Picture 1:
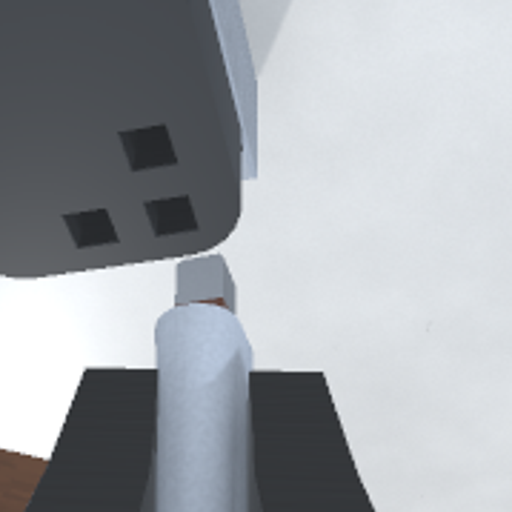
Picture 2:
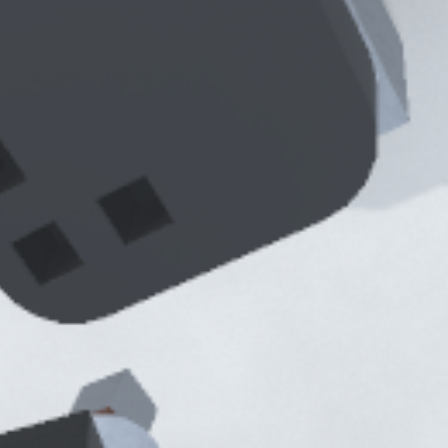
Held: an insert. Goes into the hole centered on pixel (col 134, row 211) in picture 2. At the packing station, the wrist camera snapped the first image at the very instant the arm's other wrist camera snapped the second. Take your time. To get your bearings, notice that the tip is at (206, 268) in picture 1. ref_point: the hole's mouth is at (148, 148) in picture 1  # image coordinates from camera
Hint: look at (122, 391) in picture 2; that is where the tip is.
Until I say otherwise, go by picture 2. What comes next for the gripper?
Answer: Swing the insert's tail end 5° right and 5° closer to the camera, pivoting on its tip. Twist it 3° clockwise, as seen from its tail end. Move the insert 5 mm left and 9 mm closer to the camera. Then slide it straight in.
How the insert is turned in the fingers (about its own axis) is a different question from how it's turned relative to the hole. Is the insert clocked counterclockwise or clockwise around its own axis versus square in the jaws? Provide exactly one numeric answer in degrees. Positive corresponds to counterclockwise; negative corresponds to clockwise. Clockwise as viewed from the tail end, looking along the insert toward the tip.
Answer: 17
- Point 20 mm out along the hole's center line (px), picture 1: (136, 232)
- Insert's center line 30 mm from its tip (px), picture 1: (203, 463)
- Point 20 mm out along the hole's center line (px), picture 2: (108, 289)
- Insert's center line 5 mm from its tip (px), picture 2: (111, 418)
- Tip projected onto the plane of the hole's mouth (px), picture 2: (155, 278)
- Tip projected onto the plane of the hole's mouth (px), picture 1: (213, 152)
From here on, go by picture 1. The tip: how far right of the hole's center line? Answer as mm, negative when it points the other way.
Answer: 10
